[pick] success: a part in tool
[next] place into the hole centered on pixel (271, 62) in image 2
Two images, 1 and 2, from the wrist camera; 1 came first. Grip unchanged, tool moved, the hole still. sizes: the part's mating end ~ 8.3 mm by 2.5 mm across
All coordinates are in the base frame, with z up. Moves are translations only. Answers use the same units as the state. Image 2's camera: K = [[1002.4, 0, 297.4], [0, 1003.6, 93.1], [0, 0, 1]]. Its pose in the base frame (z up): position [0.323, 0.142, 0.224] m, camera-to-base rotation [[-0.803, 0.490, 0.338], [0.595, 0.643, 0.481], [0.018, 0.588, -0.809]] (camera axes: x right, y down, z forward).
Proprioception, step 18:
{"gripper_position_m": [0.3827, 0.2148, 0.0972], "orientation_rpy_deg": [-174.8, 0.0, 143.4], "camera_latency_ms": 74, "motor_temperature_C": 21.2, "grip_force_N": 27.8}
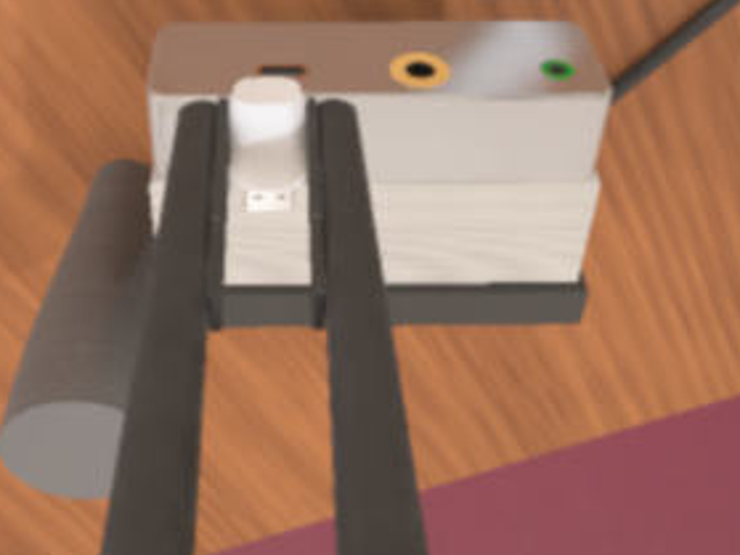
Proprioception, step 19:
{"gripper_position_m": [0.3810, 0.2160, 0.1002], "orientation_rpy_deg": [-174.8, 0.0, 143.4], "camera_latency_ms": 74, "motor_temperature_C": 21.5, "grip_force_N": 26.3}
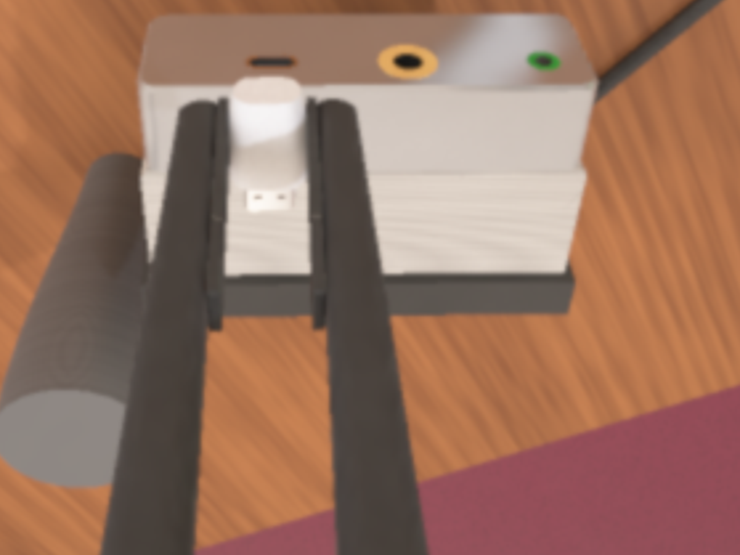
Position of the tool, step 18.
[0.3827, 0.2148, 0.0972]
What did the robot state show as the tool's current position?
[0.3810, 0.2160, 0.1002]
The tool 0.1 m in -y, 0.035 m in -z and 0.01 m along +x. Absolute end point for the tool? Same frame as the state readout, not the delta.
[0.3910, 0.1160, 0.0652]
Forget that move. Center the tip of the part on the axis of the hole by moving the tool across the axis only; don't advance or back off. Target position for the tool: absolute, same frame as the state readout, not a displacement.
[0.3808, 0.2161, 0.0560]
